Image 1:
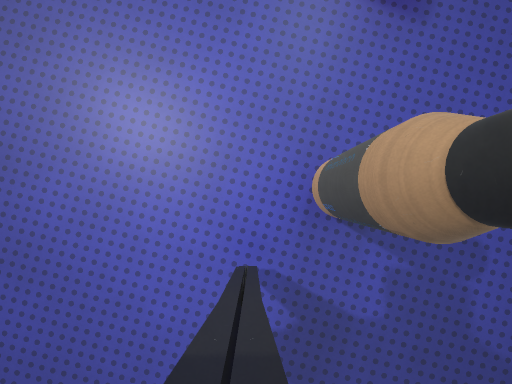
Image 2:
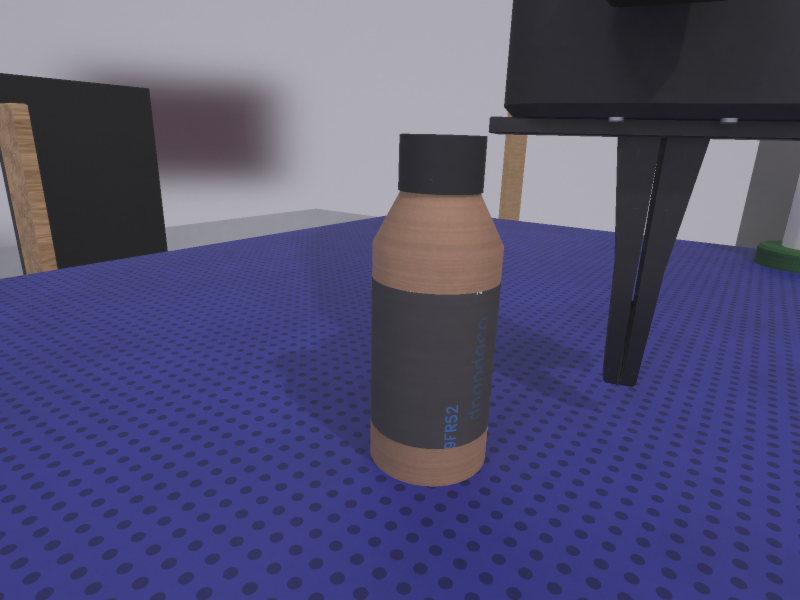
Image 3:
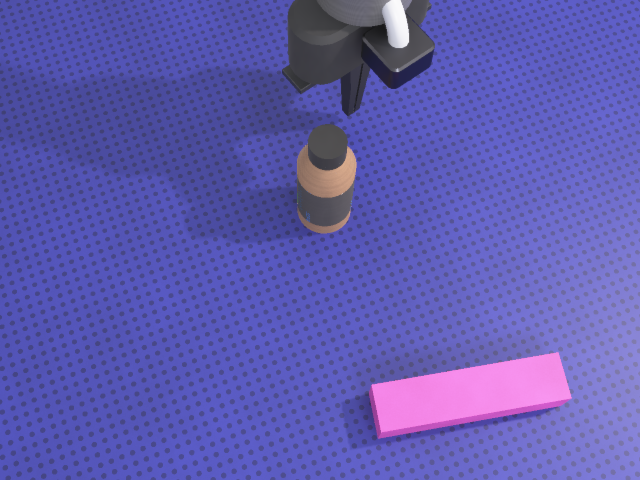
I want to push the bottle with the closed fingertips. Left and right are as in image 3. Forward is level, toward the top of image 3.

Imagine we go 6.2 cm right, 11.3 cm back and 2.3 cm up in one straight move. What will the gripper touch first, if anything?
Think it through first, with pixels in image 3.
Path of the gripper's tip: [350, 110] to [433, 222]
Height above the table: 1.8 cm to 4.1 cm
Nothing is in the way.
Answer: Nothing
